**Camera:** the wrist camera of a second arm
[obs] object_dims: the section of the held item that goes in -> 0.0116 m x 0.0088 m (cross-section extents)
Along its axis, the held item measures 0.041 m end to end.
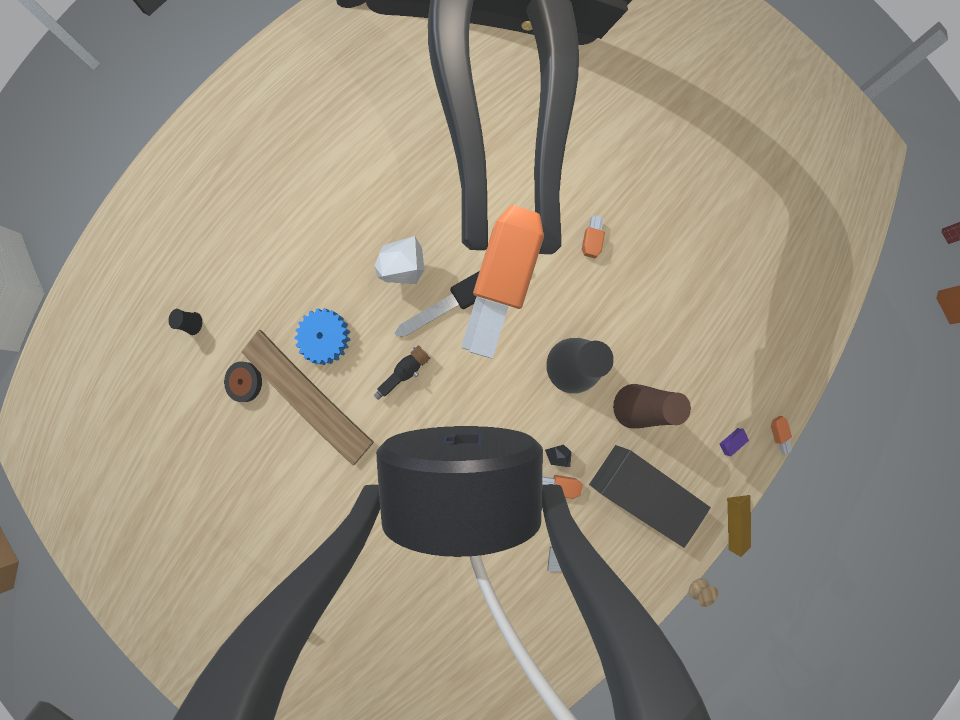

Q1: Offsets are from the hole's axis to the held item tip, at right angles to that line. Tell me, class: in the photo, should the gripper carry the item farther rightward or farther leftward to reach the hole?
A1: It should carry it farther leftward.
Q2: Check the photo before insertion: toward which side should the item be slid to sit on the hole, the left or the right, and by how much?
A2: The left, 4.3 mm
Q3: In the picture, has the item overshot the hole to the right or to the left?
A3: It has overshot to the right.
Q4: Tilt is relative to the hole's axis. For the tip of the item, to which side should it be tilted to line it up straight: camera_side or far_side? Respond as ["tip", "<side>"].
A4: ["tip", "camera_side"]
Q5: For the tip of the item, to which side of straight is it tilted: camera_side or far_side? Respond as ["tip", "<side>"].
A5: ["tip", "far_side"]
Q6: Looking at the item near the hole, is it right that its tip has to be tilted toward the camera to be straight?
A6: Yes
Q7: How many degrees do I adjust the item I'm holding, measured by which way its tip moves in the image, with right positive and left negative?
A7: 18°
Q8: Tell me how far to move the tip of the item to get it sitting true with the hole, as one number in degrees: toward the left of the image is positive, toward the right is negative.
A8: -18°
